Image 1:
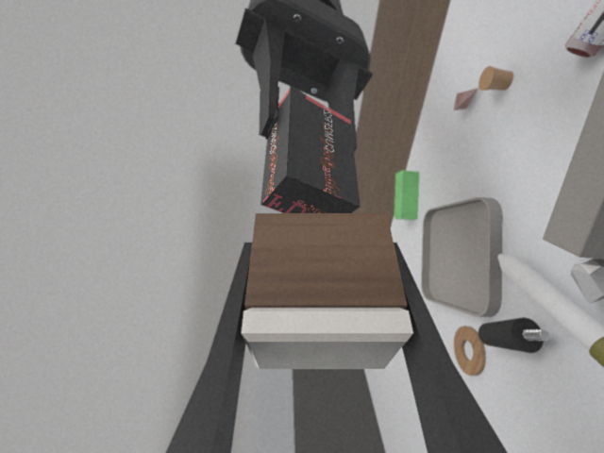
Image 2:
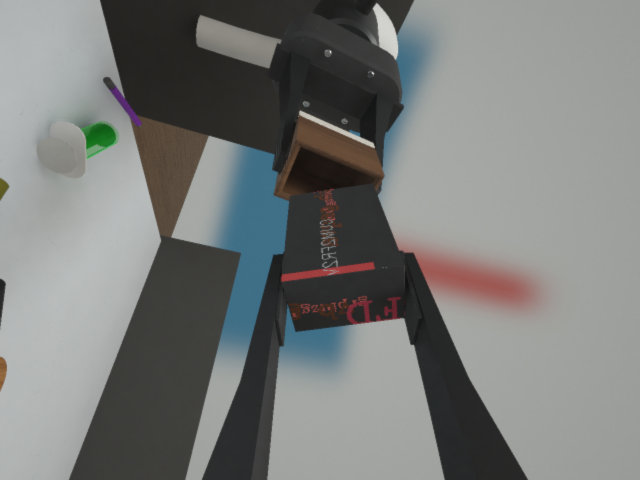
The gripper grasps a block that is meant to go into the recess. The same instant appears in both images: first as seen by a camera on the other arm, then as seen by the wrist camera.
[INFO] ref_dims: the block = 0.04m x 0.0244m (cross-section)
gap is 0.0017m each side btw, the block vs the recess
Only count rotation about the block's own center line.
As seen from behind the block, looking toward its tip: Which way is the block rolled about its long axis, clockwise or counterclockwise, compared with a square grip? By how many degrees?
Counterclockwise, 8 deg
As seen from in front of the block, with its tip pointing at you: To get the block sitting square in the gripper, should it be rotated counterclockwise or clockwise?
Counterclockwise
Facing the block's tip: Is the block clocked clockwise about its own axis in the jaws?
Yes
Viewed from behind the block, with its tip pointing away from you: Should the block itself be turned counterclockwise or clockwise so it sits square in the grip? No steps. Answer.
Clockwise
